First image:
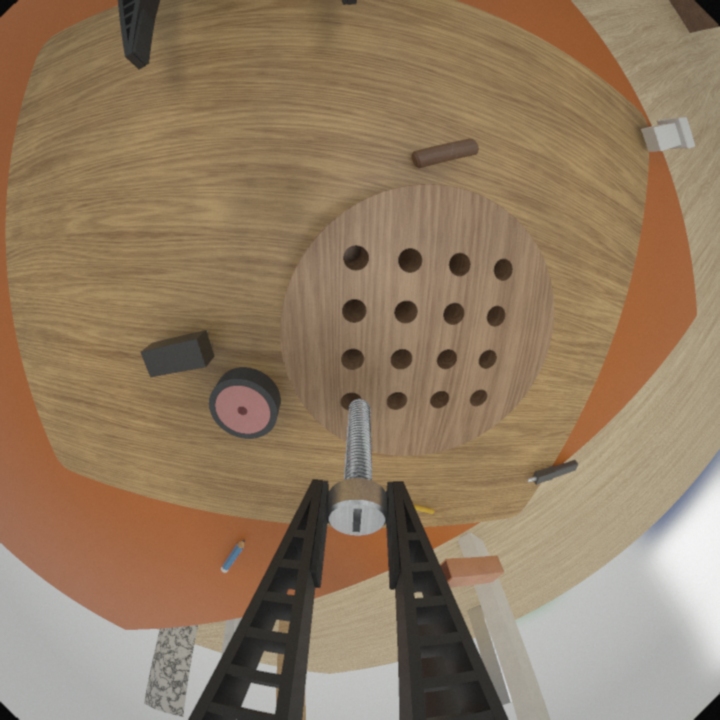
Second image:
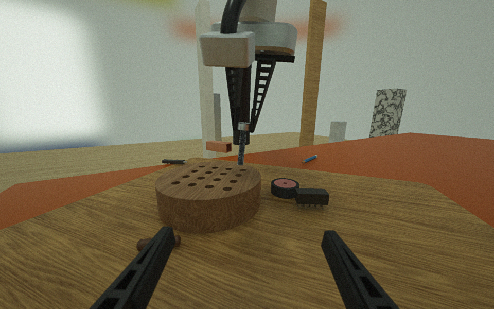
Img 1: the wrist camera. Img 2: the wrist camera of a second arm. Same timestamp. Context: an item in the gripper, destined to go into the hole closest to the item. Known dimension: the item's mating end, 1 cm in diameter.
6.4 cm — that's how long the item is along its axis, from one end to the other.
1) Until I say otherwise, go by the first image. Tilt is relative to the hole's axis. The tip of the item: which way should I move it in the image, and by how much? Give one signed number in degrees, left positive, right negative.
6°
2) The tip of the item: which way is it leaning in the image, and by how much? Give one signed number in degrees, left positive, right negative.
-6°
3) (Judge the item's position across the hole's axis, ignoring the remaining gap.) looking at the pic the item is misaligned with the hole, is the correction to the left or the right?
to the left
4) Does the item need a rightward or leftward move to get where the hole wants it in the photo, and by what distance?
Leftward, 3.7 mm
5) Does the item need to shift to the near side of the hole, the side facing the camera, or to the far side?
far
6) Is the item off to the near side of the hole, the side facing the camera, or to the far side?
near
